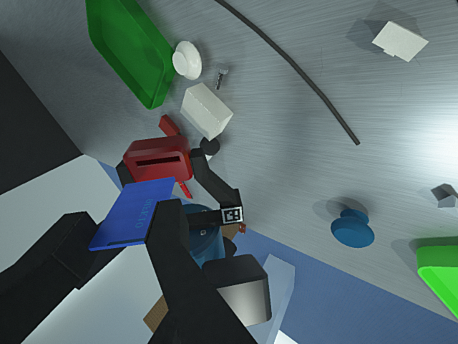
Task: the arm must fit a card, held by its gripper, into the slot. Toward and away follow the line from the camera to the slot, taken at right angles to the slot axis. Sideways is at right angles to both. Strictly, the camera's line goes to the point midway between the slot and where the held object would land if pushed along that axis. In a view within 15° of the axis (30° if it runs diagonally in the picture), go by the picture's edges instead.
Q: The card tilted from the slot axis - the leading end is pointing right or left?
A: right
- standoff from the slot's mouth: 23.4 mm

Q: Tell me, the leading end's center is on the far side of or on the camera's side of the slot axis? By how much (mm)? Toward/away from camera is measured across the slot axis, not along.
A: 5.1 mm to the camera's side

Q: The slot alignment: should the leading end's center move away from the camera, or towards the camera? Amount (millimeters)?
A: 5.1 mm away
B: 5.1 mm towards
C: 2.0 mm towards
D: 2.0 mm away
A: A
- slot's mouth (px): (158, 161)
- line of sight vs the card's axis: 46.1°
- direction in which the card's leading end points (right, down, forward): [-0.04, -0.63, 0.78]
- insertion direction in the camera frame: [-0.11, -0.62, 0.78]
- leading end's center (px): (150, 181)

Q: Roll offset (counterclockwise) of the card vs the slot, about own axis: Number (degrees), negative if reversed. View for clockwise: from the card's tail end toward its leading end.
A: 5.2

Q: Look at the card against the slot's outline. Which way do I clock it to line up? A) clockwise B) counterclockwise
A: A
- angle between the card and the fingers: 6.1°
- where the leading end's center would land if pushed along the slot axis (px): (160, 155)
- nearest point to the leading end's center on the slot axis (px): (148, 189)
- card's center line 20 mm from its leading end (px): (134, 216)
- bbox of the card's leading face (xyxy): [125, 176, 175, 187]
